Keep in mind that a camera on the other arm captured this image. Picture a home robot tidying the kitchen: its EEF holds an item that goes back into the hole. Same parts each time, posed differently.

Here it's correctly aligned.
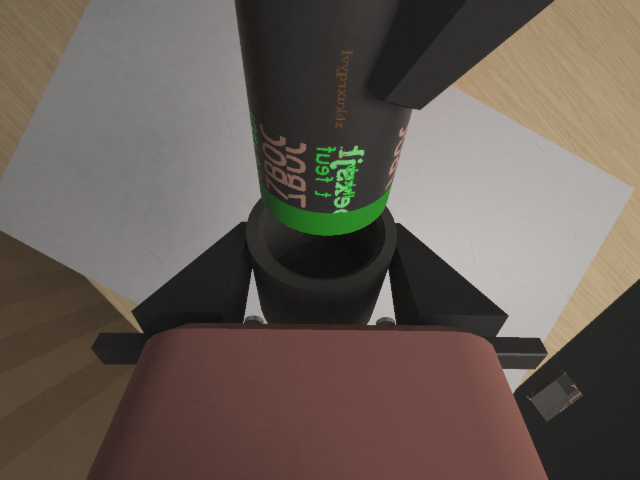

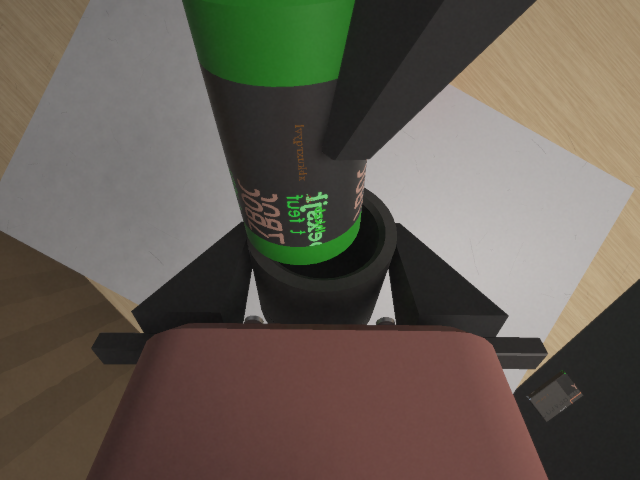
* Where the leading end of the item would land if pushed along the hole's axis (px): [303, 224]
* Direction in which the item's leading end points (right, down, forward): [0.02, 0.64, 0.77]

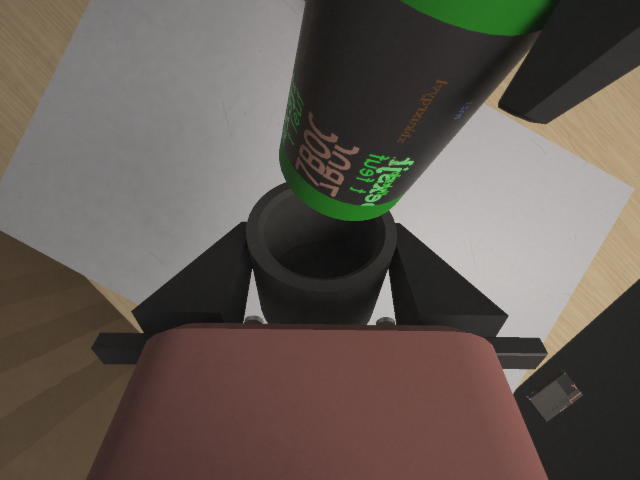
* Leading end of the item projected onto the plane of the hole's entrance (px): [336, 218]
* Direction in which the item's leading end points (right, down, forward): [-0.22, 0.39, 0.89]

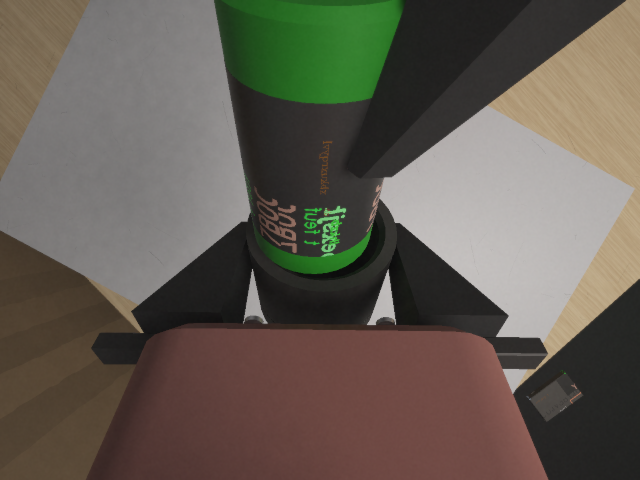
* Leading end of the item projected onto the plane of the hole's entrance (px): [312, 230]
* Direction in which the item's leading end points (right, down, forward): [-0.04, 0.62, 0.78]

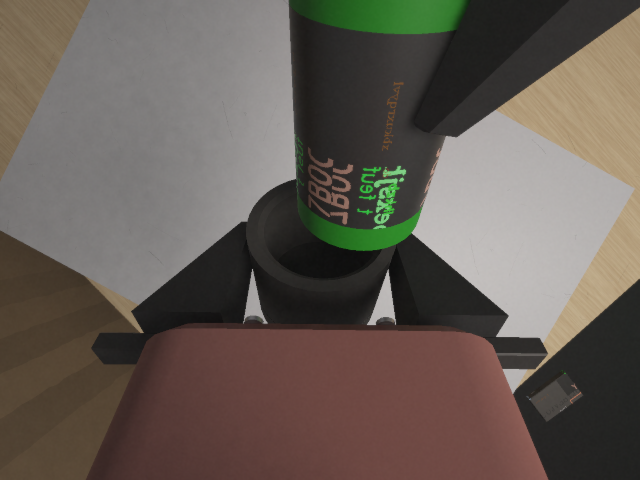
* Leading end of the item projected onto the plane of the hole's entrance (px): [354, 227]
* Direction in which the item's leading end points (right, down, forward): [-0.02, 0.67, 0.74]

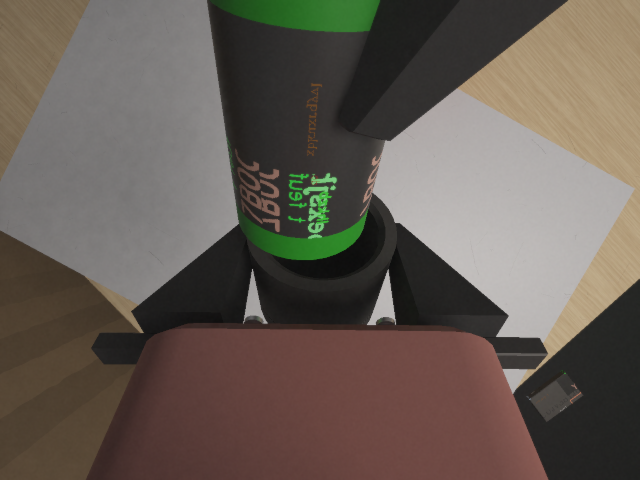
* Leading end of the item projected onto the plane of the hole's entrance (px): [302, 237]
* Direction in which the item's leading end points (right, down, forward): [-0.08, 0.67, 0.74]

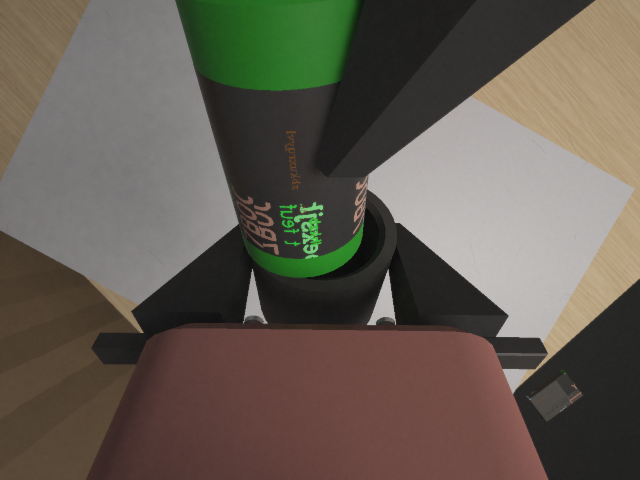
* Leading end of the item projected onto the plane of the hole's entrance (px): [303, 236]
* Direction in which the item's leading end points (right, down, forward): [0.02, 0.67, 0.74]
